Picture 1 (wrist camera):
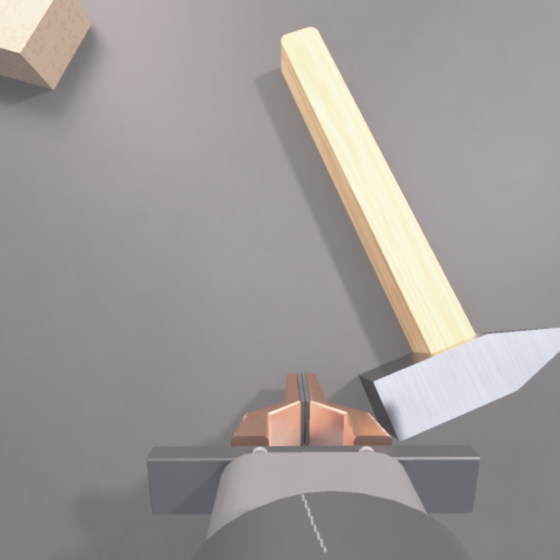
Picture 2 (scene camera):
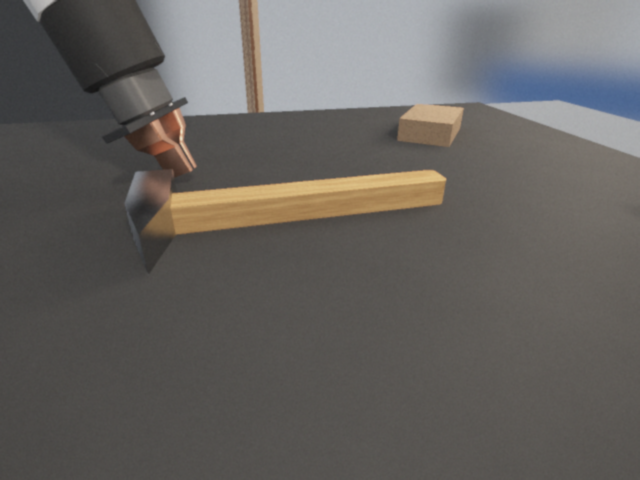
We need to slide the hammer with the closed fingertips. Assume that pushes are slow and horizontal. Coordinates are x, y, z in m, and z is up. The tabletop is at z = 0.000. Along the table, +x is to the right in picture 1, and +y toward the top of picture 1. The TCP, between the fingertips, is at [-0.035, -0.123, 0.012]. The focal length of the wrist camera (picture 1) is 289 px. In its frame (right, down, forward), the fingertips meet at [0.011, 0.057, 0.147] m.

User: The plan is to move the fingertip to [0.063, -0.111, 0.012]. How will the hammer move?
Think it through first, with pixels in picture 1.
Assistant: The push goes from [301, 393] to [491, 368].
In picture 1, it goes mostly right.
The center of mass is at [440, 346].
The push's line passes below the center of mass.
Pushing right, below the center of mass, turns it counterclockwise.
Answer: It slides, and turns counterclockwise by about 30° (seen from above).

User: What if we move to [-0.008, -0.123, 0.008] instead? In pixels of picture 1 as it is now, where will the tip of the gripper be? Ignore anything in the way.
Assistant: [353, 392]

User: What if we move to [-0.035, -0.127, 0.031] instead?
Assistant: [304, 410]

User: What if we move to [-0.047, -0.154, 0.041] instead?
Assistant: [276, 491]
